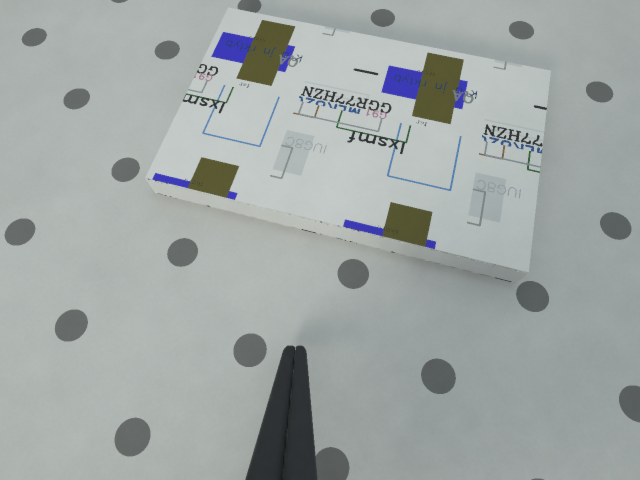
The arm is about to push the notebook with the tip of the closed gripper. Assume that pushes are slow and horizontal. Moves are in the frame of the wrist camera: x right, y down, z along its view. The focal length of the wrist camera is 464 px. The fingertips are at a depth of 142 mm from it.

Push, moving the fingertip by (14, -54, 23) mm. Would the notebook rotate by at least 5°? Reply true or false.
false
